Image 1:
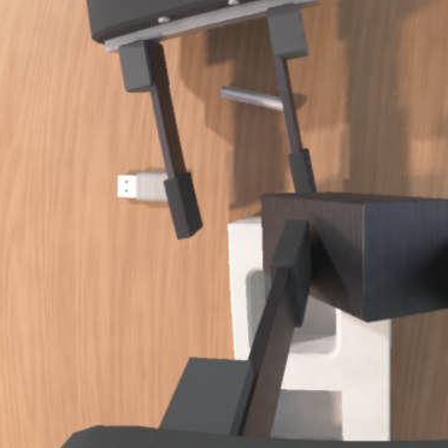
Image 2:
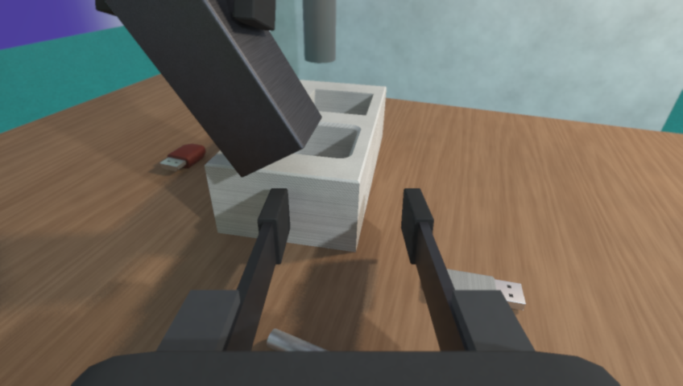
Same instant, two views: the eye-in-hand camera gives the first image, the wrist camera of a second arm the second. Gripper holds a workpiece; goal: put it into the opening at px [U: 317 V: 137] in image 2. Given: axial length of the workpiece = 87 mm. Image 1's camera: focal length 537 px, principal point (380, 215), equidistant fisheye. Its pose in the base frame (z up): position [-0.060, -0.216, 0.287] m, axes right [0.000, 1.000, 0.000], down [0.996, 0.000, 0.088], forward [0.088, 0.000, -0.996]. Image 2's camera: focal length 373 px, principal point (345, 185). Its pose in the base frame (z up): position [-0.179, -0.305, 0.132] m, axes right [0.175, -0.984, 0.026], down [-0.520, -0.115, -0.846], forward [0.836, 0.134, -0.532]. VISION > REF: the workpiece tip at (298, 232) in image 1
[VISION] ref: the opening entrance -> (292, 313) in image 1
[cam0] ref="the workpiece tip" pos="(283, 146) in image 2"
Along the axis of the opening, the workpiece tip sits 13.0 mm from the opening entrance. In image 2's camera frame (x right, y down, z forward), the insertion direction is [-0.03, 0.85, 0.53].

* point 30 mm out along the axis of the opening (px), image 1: (281, 332)
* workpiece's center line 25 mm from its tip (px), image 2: (251, 99)
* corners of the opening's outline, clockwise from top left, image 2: (293, 120), (358, 126), (347, 157), (270, 149)
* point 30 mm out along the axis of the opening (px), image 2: (316, 84)
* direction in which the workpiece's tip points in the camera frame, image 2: [0.50, 0.78, 0.39]
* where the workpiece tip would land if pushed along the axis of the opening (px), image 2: (285, 171)
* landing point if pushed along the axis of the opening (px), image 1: (303, 228)
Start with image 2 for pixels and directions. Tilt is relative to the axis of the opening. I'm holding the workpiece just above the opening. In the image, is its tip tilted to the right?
Yes
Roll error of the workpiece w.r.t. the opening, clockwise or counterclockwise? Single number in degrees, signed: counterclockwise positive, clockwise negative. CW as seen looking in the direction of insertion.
0.0
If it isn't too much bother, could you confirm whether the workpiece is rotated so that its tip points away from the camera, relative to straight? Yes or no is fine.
No
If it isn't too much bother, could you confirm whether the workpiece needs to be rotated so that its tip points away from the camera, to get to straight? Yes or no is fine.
Yes
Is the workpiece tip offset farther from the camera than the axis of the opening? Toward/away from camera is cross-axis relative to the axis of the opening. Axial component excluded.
no
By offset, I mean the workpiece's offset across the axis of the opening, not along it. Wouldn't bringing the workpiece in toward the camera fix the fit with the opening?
No
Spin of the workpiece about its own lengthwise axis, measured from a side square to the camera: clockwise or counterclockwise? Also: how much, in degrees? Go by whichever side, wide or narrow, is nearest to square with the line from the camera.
30.3° clockwise
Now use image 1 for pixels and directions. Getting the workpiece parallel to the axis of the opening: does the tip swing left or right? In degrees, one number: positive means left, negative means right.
-31.6
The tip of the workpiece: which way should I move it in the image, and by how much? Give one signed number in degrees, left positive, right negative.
-31.6°
